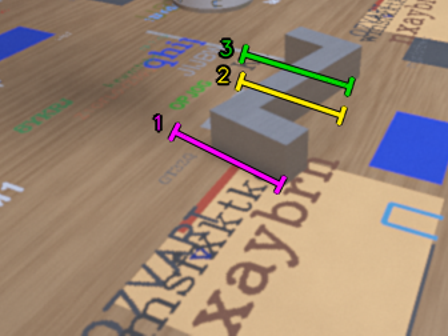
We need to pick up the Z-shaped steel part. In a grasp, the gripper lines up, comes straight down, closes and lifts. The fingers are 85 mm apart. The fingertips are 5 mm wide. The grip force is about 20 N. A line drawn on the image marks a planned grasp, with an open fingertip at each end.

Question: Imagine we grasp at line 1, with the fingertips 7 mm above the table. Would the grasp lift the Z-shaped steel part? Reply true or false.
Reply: false
